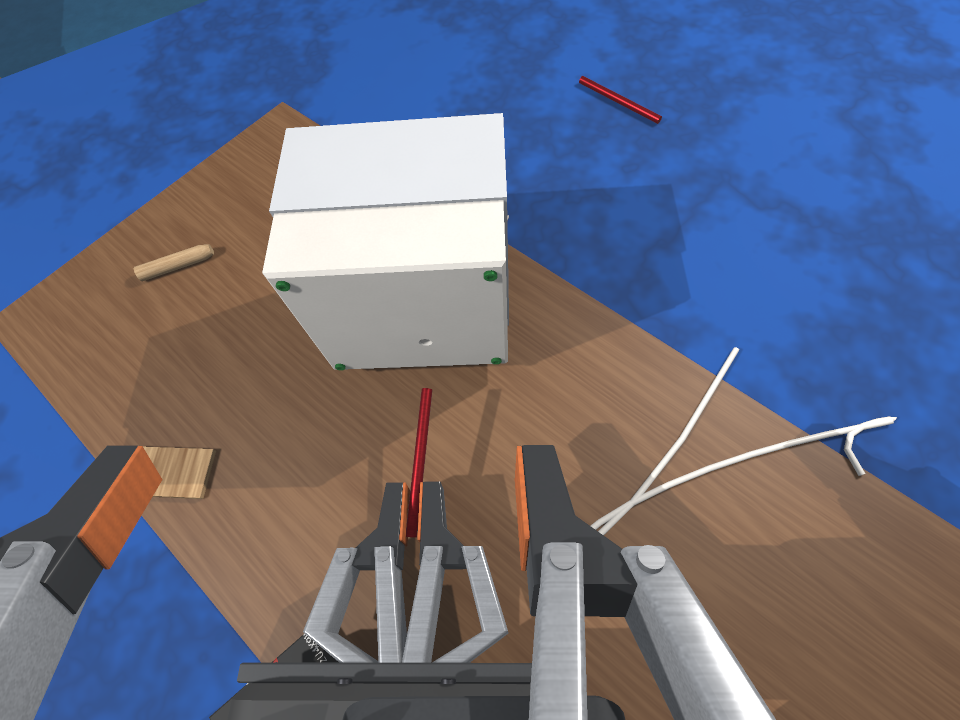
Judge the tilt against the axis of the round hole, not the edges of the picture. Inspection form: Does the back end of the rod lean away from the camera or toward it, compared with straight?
The back end leans 10.3° away from the camera.
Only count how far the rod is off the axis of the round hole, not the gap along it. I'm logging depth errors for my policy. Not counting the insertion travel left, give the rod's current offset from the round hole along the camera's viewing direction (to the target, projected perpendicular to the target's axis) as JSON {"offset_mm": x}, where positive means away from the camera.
{"offset_mm": 7.1}
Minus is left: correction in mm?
-1.3 mm
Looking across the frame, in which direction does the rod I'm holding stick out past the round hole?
To the right.
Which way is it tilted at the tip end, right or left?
right
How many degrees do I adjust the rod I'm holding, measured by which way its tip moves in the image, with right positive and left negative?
-4.2°
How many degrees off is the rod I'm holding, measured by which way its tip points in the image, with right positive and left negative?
4.2°
